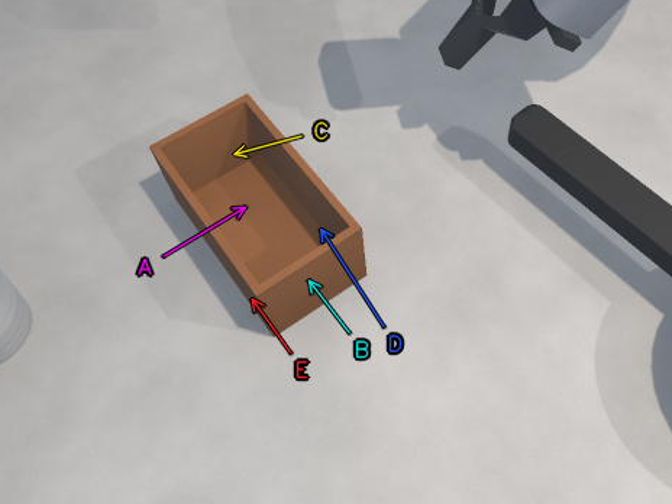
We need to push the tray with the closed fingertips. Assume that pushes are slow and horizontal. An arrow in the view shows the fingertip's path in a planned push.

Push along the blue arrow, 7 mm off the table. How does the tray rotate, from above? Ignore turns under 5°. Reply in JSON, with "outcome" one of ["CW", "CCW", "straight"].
{"outcome": "CCW"}
